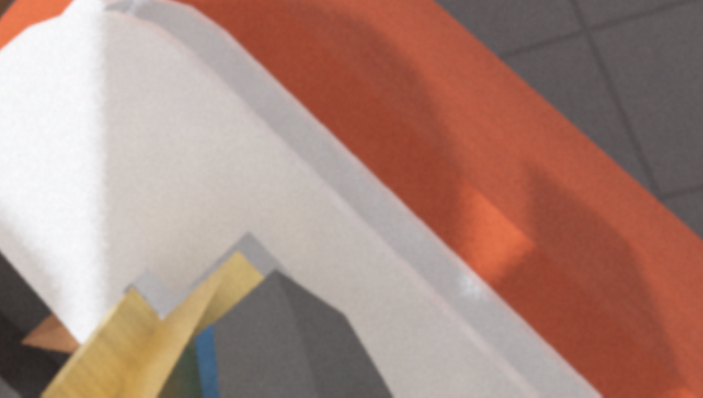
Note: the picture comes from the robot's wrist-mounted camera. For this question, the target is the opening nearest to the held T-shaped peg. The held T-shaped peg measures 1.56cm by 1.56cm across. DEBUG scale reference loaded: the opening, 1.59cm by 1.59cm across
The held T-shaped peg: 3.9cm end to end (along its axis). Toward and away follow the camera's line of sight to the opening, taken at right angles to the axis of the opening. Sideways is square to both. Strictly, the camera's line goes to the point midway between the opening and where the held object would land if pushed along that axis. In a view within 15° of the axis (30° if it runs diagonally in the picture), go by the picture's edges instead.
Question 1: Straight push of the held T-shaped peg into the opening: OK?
Yes. It's lined up and straight, so push it straight in.
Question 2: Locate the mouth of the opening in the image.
(223, 305)
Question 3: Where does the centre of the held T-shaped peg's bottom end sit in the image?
(212, 323)
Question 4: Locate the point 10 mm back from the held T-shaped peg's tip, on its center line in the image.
(186, 374)
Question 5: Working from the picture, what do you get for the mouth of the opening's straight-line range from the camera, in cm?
10.5 cm
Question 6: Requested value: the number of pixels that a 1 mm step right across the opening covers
10.2
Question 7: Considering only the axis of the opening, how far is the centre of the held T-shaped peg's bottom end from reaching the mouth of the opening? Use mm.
4 mm
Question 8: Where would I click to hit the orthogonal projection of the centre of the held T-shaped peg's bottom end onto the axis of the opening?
(213, 324)
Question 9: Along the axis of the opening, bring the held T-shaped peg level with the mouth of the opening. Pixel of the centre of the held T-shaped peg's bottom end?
(222, 304)
